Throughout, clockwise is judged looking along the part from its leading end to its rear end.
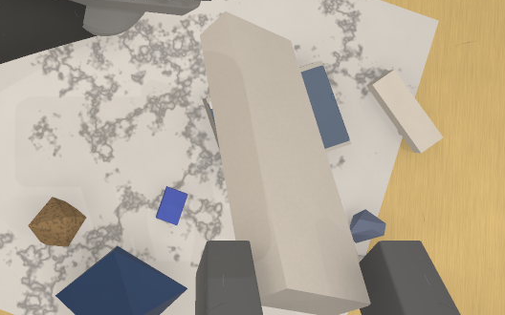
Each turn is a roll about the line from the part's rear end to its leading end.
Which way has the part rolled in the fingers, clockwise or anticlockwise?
Anticlockwise
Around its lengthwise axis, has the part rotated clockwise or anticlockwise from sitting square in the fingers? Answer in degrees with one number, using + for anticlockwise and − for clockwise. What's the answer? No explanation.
+30
